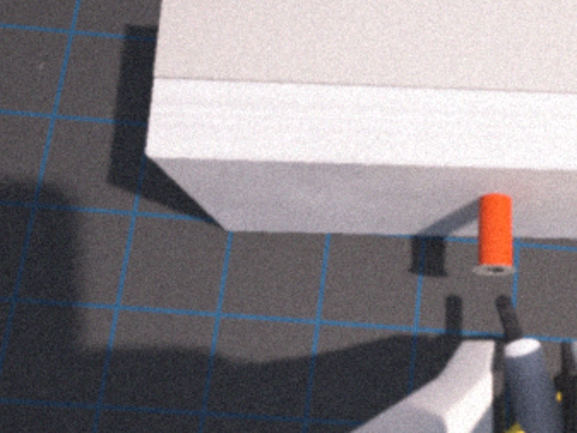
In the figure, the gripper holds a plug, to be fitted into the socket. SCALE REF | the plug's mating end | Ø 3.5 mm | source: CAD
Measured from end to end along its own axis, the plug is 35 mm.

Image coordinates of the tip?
[502, 298]
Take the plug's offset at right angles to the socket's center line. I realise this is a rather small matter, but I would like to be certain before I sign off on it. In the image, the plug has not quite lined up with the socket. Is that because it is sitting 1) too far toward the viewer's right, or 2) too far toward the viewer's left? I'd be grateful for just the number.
1
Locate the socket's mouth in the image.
[494, 270]
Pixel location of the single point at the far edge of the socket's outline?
[494, 272]
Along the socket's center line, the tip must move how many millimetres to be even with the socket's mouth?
4 mm
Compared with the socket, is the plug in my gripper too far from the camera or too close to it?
It's too far from the camera.
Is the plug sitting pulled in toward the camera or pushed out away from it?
Pushed out away from the camera, 7 mm.
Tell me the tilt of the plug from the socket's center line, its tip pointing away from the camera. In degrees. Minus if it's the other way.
24.2
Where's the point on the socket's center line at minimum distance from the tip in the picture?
[494, 290]
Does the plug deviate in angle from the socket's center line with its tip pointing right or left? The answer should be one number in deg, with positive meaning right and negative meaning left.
-14.4
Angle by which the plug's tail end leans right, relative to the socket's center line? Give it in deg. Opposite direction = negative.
14.4
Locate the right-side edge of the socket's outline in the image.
[504, 270]
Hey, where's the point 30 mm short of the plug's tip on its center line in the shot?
[542, 422]
